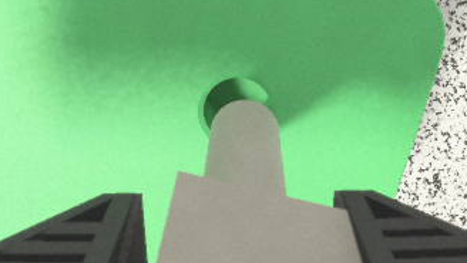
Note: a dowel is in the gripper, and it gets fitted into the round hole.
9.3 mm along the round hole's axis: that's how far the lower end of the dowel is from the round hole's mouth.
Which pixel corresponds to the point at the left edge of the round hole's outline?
(203, 113)
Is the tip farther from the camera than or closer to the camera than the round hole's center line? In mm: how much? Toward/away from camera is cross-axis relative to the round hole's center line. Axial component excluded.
Farther, 0.6 mm
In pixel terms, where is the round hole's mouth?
(237, 112)
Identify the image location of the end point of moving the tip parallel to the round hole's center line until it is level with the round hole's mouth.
(244, 115)
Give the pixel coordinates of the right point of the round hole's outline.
(271, 111)
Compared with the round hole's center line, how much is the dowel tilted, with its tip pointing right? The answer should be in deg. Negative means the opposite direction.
1
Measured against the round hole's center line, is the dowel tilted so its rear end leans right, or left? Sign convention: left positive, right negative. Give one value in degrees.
1
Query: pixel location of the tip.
(244, 130)
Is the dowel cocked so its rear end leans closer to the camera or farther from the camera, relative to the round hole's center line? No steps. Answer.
Farther
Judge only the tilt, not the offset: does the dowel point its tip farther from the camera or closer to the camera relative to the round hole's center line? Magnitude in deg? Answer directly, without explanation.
Closer, 2°
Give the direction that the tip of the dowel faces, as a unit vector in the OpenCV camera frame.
[0.01, -0.38, 0.93]
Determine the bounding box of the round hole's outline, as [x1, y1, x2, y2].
[203, 79, 271, 144]
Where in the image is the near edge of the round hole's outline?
(236, 78)
